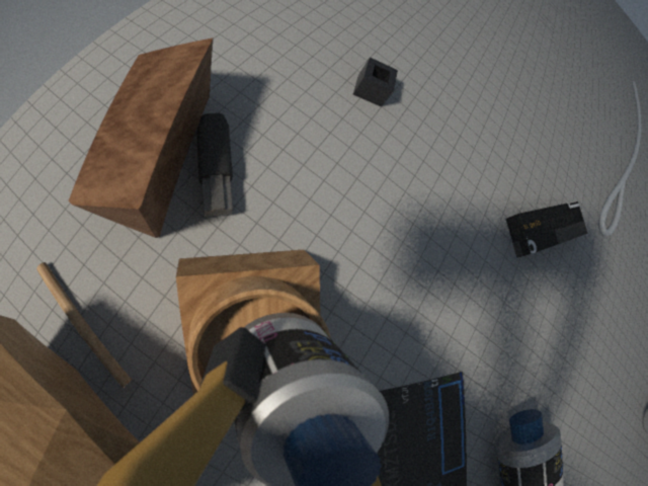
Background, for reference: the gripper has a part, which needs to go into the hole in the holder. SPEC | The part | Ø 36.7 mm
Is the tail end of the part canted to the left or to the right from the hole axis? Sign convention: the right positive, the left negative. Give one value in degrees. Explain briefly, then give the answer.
Leading end at (278, 361)
50 mm back along its center line: (329, 458)
If it were straight, that would be at (329, 458)
The difference has a component of 0.0 px to the left
At about 4.55 px/mm, that's 0.0 / 4.55 = 0.0 mm
Its tail end leans asin(0.0 / 50) = 0° that way
Answer: 0

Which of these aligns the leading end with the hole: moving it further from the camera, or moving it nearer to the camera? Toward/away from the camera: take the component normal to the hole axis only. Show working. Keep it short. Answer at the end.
Leading end at (278, 361), hole at (262, 360)
Gap along the axis ≈ 1.6 mm
Pushed straight in, it lands at (277, 359)
Its miss has a component of 4.7 px further from the camera
Scale that way ≈ 2.57 px/mm
Offset = 4.7 / 2.57 = 1.8 mm
Answer: nearer

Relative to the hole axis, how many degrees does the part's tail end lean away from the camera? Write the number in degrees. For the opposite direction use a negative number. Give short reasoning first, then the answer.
If it were straight, the part would be seen about 29° from end-on
It's seen about 29° from end-on
Its tail end leans 29 - 29 = 0°
Answer: 0

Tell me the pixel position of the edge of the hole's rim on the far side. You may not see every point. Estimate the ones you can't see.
(284, 408)

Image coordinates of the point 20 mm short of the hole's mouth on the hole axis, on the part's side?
(274, 391)

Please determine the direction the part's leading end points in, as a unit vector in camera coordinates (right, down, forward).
[-0.33, -0.14, 0.93]
